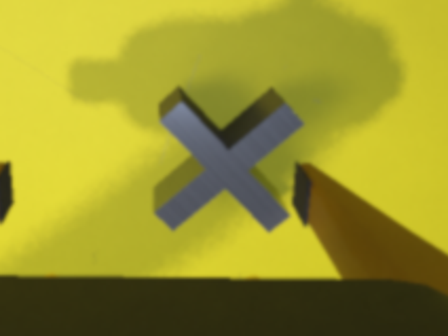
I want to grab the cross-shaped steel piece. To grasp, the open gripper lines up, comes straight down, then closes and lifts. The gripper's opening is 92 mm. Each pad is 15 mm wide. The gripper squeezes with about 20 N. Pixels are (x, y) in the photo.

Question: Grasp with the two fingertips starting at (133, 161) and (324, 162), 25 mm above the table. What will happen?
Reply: It's held firmly, and lifts cleanly.
